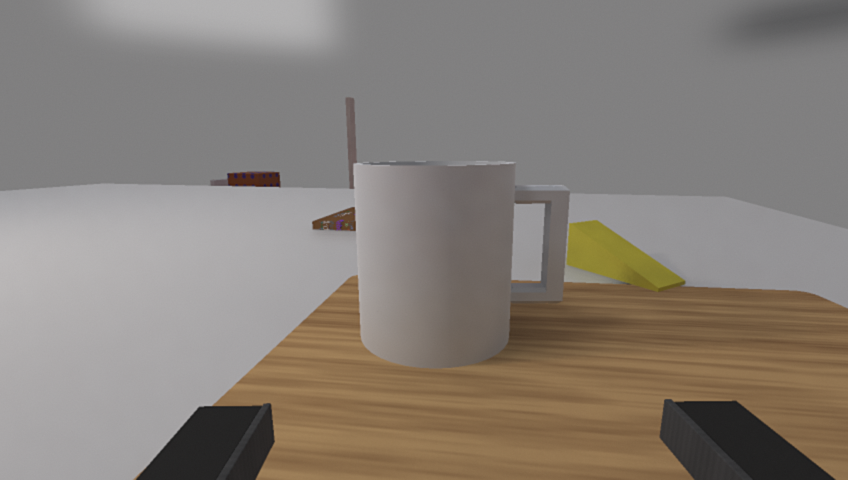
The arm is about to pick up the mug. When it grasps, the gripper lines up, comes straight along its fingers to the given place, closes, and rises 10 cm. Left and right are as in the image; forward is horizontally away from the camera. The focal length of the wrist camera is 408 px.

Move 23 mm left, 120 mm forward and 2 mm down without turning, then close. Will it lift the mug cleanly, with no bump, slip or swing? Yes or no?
No

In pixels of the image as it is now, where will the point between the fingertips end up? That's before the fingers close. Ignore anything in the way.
[398, 273]

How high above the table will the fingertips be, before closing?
38 mm

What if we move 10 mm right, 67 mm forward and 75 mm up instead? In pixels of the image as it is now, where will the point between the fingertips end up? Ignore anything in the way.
[478, 105]

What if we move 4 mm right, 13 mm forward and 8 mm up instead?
[480, 357]

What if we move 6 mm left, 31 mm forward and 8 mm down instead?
[437, 377]
